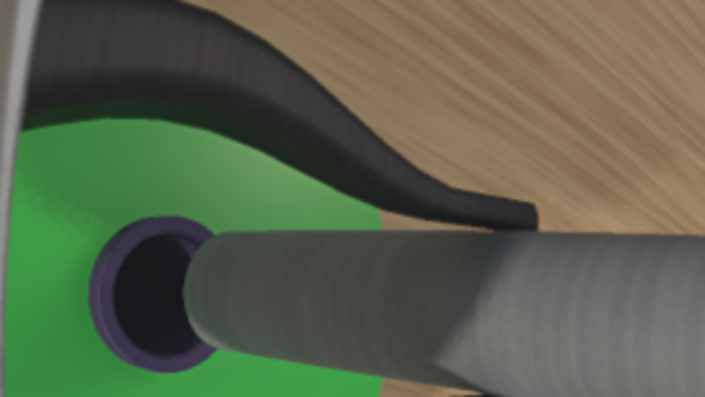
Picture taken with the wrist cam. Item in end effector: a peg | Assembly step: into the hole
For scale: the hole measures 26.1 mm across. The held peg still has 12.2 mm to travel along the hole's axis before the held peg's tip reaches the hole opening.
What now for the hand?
Swing the peg's rear end 9° nearer to the camera, pivoting on its tip. Shift the peg 2.0 mm toward the bottom of the picture and 7.4 mm nearer to the camera. Then guide it straight in.
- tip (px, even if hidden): [227, 290]
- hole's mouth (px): [171, 294]
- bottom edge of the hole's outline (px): [166, 356]
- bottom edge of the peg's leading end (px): [223, 339]
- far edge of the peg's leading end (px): [264, 294]
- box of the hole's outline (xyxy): [115, 233, 224, 356]
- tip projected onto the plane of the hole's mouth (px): [202, 288]
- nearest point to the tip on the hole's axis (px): [193, 297]
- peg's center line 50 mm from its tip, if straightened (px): [372, 302]
